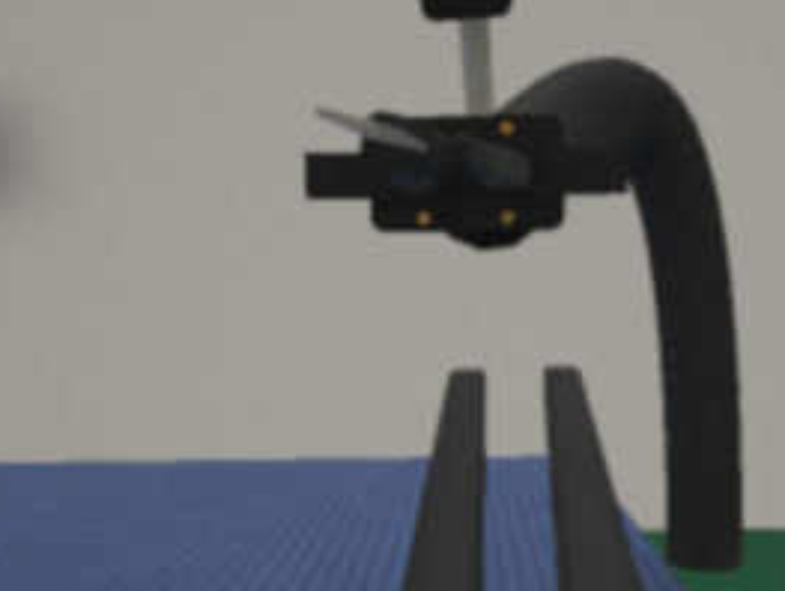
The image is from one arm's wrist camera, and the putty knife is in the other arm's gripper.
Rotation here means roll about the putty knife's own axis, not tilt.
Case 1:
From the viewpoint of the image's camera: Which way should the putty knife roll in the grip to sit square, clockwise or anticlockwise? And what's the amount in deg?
Anticlockwise, 15°
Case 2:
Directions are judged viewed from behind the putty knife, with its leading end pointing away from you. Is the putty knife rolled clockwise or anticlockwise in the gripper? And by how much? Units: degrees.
Anticlockwise, 15°
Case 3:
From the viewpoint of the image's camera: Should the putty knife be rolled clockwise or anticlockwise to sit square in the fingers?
Anticlockwise
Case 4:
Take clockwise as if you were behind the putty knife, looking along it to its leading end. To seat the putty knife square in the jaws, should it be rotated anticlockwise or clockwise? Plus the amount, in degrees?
Clockwise, 15°
